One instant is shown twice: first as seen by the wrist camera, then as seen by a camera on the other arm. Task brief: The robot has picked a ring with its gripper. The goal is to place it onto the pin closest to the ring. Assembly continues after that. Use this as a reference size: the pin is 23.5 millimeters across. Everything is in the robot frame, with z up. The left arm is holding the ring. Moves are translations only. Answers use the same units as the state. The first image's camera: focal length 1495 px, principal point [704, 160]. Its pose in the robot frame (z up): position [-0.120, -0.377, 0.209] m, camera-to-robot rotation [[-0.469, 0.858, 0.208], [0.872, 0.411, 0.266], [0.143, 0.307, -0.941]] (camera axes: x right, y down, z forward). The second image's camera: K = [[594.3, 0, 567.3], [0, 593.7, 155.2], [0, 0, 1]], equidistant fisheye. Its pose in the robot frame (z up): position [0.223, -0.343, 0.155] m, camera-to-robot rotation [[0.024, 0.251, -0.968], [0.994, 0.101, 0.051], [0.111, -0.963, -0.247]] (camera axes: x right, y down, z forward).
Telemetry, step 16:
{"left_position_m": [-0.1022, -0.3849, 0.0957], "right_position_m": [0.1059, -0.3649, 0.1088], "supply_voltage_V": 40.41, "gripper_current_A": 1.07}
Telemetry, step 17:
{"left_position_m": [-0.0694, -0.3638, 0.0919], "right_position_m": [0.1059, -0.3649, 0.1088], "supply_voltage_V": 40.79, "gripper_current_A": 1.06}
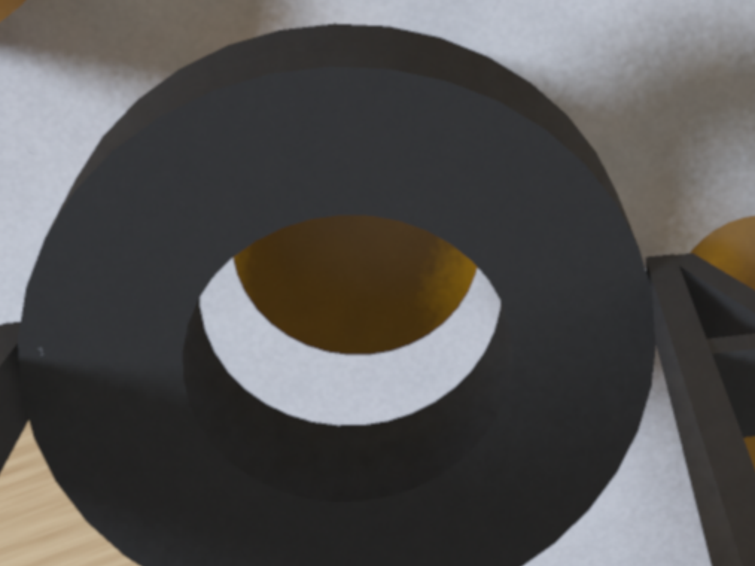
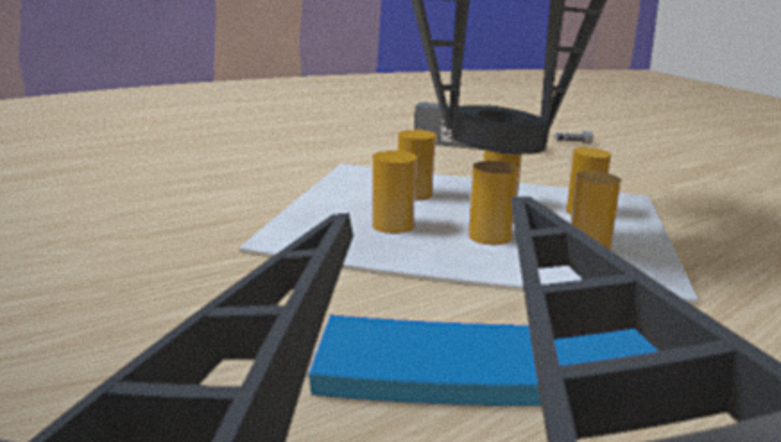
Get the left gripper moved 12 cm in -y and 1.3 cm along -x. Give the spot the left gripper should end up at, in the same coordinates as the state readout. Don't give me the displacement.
[-0.0824, -0.4838, 0.0919]
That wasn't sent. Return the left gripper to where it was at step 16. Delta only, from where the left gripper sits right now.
[-0.0328, -0.0211, 0.0038]
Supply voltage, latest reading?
40.79 V
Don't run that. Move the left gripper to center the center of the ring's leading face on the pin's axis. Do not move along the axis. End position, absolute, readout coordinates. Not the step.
[-0.0686, -0.3642, 0.0919]
